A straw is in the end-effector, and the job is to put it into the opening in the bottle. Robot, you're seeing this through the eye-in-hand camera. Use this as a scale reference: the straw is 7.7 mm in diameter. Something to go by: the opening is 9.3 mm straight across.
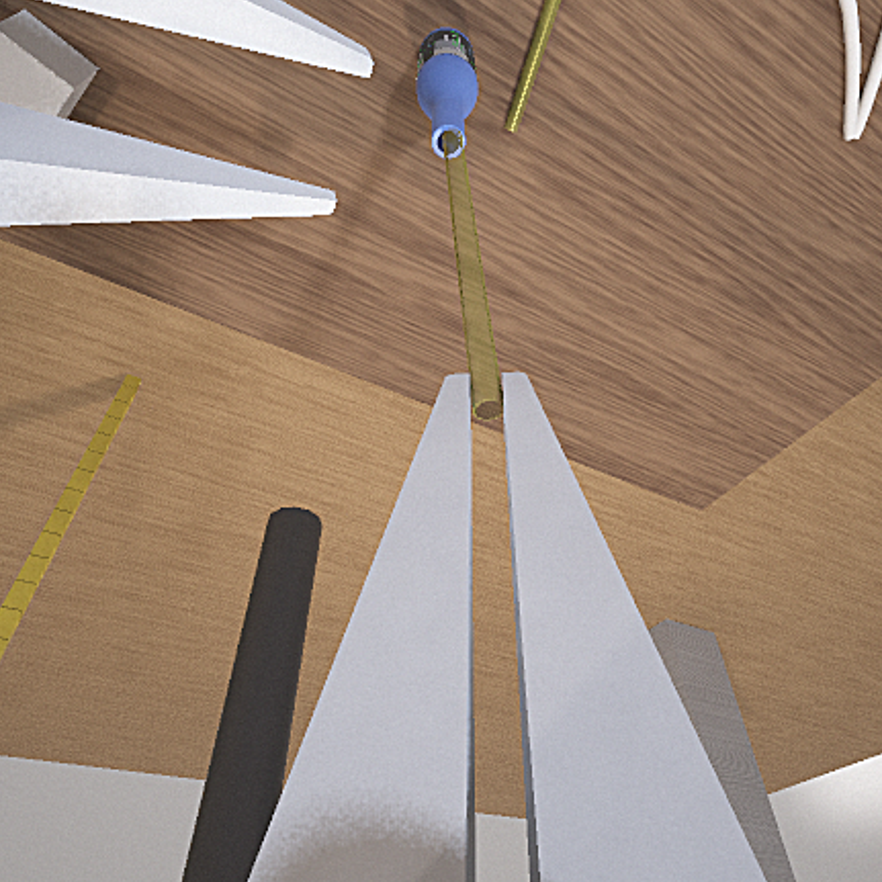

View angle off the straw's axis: 26.2°
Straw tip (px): x=452, y=137
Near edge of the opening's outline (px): x=448, y=130
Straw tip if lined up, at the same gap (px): x=448, y=146
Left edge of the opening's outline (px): x=436, y=142
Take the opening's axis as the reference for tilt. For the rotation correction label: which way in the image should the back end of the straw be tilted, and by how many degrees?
Left, 2.6°
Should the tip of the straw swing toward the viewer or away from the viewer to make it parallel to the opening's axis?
Away
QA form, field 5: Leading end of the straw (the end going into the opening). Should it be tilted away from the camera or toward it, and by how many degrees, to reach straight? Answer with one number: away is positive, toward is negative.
4.8°
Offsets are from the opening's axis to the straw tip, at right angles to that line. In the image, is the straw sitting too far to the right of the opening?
Yes
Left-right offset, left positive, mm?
-2 mm
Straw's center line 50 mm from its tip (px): x=461, y=207
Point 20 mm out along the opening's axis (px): x=449, y=163
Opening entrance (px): x=448, y=142
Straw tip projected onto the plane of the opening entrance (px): x=452, y=133
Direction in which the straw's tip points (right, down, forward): [-0.08, -0.74, 0.67]
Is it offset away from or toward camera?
Toward
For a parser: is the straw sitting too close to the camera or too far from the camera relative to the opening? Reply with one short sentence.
It is too close to the camera.
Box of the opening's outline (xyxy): [436, 130, 460, 154]
